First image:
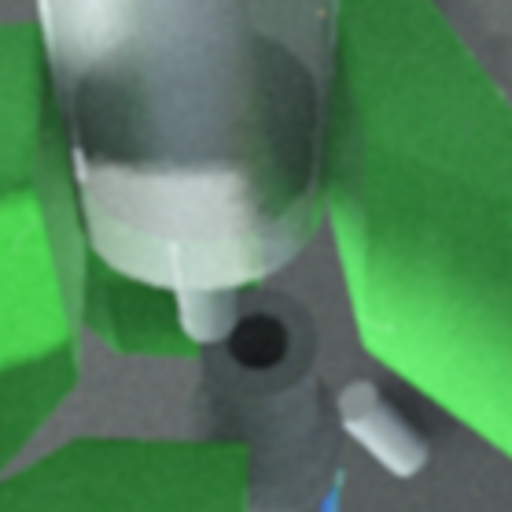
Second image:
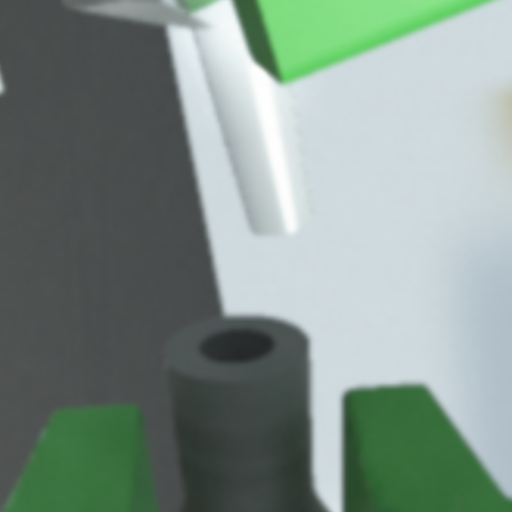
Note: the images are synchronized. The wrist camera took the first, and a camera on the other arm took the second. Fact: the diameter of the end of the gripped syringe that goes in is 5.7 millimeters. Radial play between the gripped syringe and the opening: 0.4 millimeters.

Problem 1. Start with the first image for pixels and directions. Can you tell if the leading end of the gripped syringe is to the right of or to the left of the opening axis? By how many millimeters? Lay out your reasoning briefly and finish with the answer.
Tip at [208, 321], opening at [258, 340]
Gap along the axis ≈ 11.4 mm
Pushed straight in, it lands at [215, 375]
Its miss has a component of 45.9 px left
Scale that way ≈ 9.92 px/mm
Offset = 45.9 / 9.92 = 4.6 mm
Final answer: 4.6 mm left

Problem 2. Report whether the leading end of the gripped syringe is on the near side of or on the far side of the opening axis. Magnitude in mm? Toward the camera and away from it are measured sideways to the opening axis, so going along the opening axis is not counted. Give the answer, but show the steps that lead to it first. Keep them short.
The first image: tip at [208, 321], opening at [258, 340]
The second image: tip at [281, 223], opening at [237, 345]
Let g be the gap along the axis, d the offset away from the first image's camera, and s the offset to the right in the first image
s ≈ -4.6 mm
In the first image it looks 1.9 mm out along the axis: 0.45 g + 0.89 d + 0.04 s = 1.9
In the second image it looks 8.4 mm out along the axis: 0.9 g - 0.06 d + 0.44 s = 8.4
Solving: g = 11.4 mm, d = -3.4 mm
Final answer: 3.4 mm to the near side

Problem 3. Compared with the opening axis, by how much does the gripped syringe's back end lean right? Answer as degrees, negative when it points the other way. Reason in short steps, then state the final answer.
Tip at [208, 321]
30 mm back along its center line: [194, 56]
If it were straight, that would be at [182, 110]
The difference has a component of 14.7 px right
At about 14.55 px/mm, that's 14.7 / 14.55 = 1.0 mm
Its back end leans asin(1.0 / 30) = 2° that way, so its tip points left
Final answer: 2

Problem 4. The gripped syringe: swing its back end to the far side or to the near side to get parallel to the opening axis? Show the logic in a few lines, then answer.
If it were straight, the gripped syringe would be seen about 28° from end-on
It's seen about 38° from end-on
Its back end leans 38 - 28 = 10° to the far side, so its tip points to the near side
Final answer: near side
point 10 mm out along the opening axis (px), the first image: [256, 292]
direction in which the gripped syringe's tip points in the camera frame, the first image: [-0.02, 0.73, 0.68]
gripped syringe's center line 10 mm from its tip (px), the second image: [248, 74]
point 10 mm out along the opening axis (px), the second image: [227, 227]
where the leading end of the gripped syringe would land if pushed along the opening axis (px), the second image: [288, 364]

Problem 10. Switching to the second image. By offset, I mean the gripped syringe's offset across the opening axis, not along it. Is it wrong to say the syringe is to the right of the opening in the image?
No

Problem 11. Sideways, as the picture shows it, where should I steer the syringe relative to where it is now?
Further left

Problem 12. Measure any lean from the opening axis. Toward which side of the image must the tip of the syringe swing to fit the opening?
Left

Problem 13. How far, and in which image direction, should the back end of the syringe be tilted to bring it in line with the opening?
10° to the right
